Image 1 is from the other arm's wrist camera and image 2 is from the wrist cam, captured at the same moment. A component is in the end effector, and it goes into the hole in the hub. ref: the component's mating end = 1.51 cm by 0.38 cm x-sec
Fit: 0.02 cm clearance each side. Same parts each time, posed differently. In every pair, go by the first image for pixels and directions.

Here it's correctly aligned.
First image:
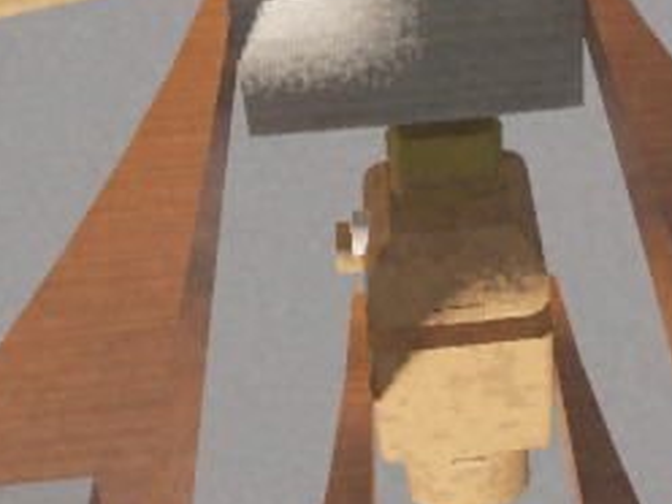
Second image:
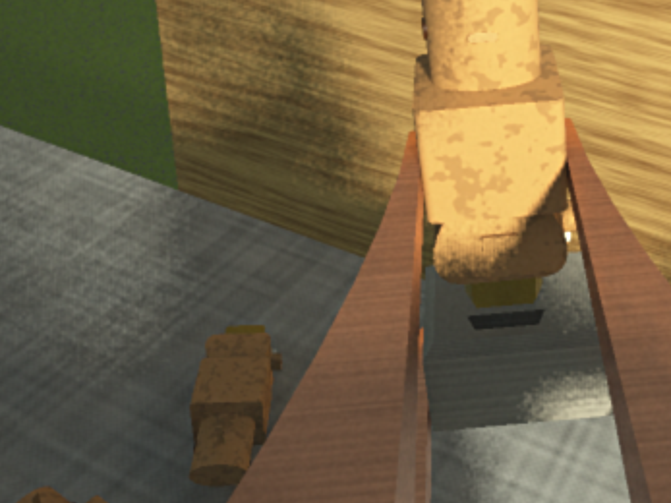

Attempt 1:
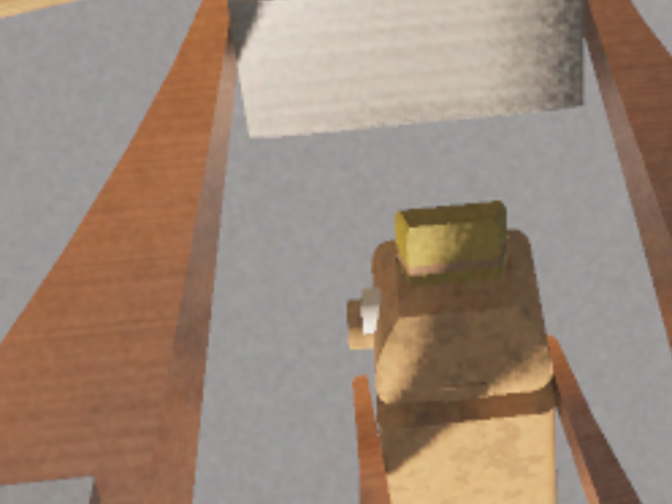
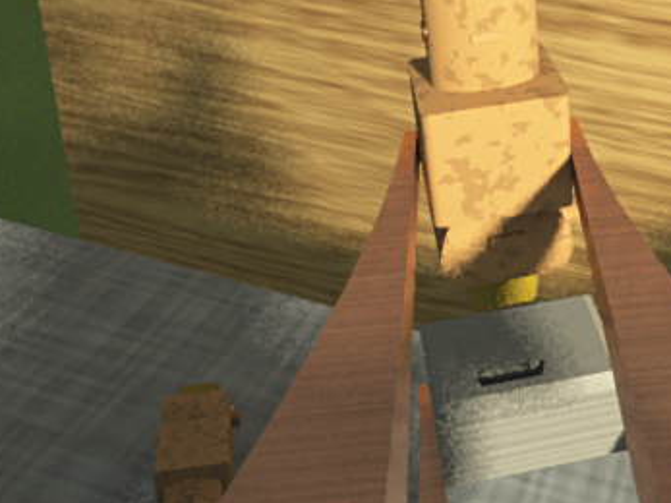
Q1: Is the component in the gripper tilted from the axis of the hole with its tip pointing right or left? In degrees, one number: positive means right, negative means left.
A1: 0.0
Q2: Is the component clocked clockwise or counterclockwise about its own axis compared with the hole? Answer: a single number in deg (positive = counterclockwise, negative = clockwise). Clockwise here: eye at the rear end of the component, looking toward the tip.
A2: 0.0
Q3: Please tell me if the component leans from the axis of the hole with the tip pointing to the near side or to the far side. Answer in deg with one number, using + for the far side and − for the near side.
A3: 0.1

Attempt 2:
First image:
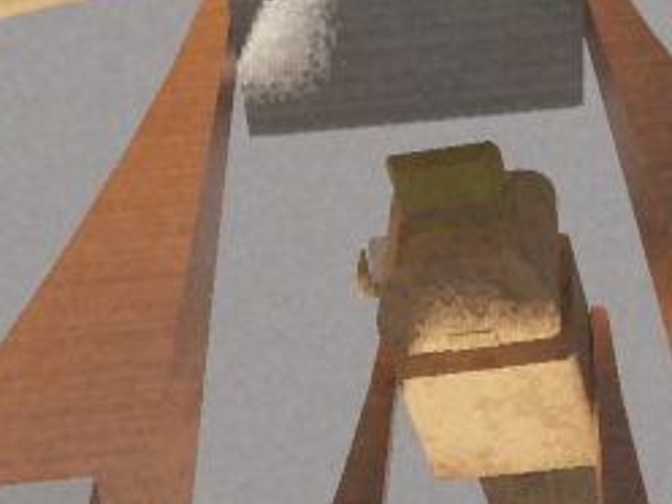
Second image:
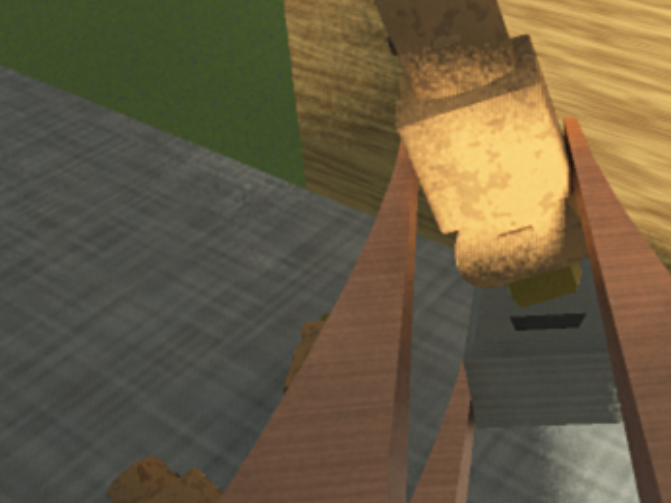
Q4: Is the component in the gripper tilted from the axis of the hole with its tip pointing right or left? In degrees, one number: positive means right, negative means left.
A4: -10.6
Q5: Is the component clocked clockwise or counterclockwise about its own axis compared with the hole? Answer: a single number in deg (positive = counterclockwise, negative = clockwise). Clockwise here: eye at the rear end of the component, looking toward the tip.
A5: 7.4
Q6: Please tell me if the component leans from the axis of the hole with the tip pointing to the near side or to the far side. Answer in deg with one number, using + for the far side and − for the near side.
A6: -0.1

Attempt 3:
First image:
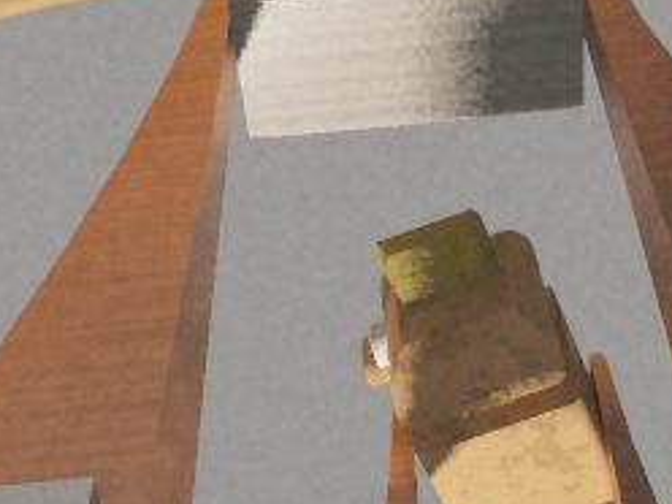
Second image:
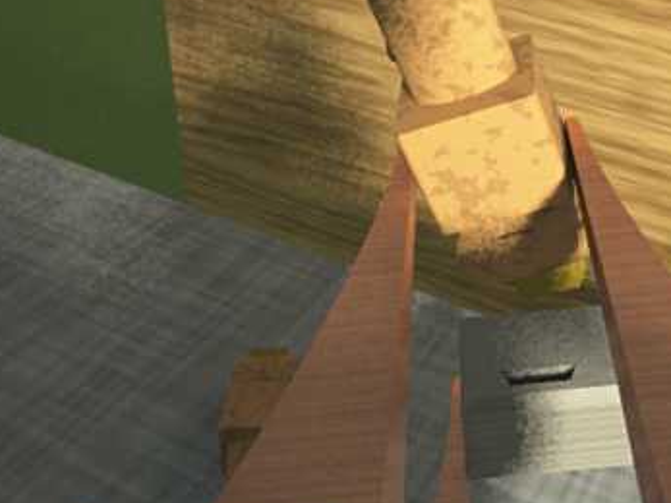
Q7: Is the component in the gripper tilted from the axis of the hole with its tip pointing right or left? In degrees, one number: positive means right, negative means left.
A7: -15.6
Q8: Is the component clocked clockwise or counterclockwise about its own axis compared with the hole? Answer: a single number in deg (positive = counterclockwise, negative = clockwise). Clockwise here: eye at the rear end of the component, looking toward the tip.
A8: -3.3
